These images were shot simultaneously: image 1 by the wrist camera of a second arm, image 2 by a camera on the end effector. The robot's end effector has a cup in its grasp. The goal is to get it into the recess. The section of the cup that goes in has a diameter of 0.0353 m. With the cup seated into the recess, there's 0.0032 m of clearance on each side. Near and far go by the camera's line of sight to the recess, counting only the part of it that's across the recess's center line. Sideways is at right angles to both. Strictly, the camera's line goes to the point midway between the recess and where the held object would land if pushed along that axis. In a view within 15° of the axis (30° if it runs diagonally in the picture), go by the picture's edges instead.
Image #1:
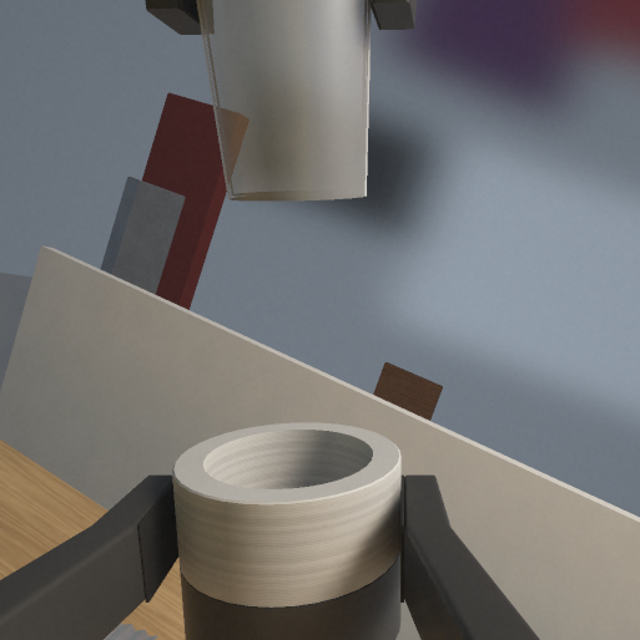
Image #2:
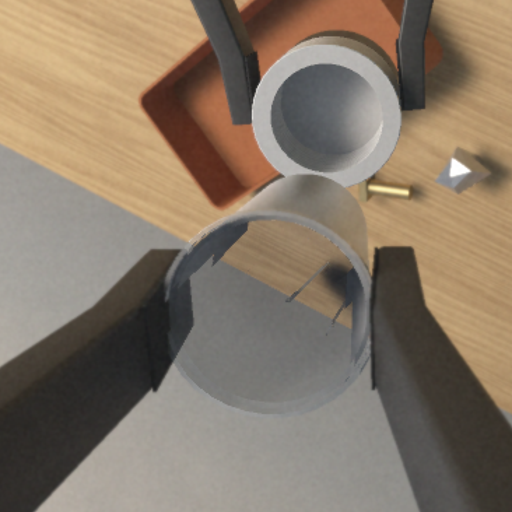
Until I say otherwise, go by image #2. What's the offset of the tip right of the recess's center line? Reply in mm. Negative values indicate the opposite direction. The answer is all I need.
7.1
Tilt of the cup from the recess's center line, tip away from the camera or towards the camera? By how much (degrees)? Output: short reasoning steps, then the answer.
If it were straight, the cup would be seen about 24° from end-on
It's seen about 19° from end-on
Its rear end leans 24 - 19 = 5° towards the camera, so its tip points away from the camera
Answer: Away, 5°
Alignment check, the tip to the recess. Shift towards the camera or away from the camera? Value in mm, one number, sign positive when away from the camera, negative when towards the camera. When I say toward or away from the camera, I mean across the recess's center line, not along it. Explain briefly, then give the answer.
Image #2: tip at (306, 233), recess at (326, 119)
Image #1: tip at (298, 197), recess at (290, 455)
Let g be the gap along the axis, d the offset away from image #2's camera, and s the offset to the right in image #2
s ≈ 7.1 mm
In image #2 it looks 32.5 mm out along the axis: 0.26 g + 0.96 d - 0.05 s = 32.5
In image #1 it looks 66.0 mm out along the axis: 0.94 g + 0.27 d + 0.21 s = 66.0
Solving: g = 63.8 mm, d = 17.0 mm
Answer: -17.0
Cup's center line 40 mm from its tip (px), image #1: (287, 24)
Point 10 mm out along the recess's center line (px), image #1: (288, 417)
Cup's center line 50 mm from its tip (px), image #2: (275, 302)
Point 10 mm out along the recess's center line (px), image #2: (323, 125)
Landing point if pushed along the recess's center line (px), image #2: (329, 166)
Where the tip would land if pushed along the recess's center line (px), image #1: (306, 432)
